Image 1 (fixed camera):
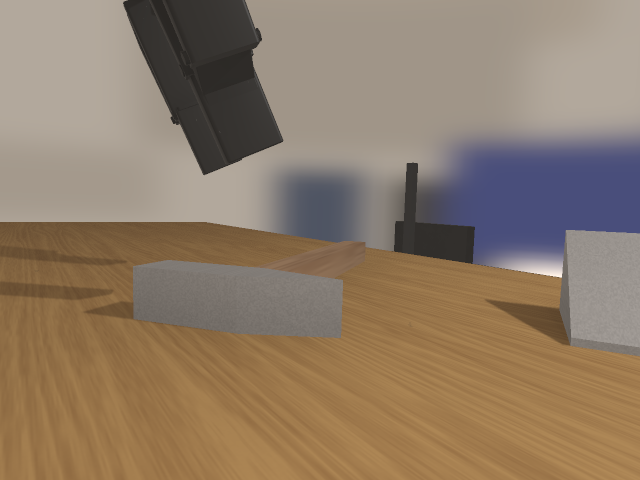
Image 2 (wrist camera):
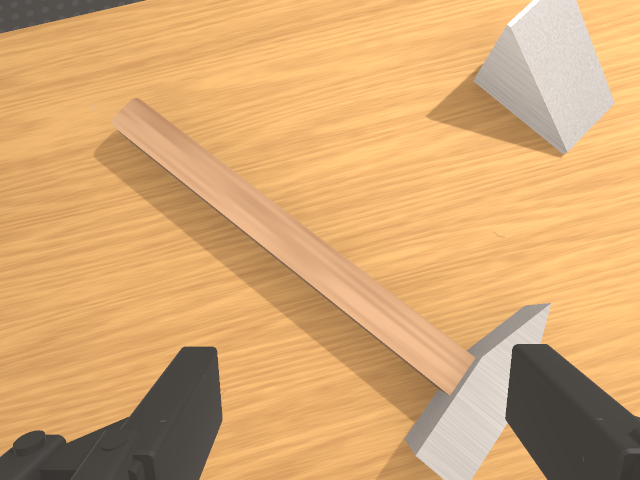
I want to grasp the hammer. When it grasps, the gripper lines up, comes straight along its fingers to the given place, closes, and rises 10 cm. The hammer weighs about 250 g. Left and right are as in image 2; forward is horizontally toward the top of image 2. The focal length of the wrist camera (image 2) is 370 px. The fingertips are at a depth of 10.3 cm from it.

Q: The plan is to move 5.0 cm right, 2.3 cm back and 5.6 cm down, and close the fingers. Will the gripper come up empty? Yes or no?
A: No

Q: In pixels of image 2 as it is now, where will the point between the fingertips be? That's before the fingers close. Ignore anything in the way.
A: [473, 422]

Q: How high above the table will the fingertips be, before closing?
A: 1.1 cm

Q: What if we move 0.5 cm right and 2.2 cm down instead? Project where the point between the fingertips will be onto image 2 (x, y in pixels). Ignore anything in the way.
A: [373, 373]
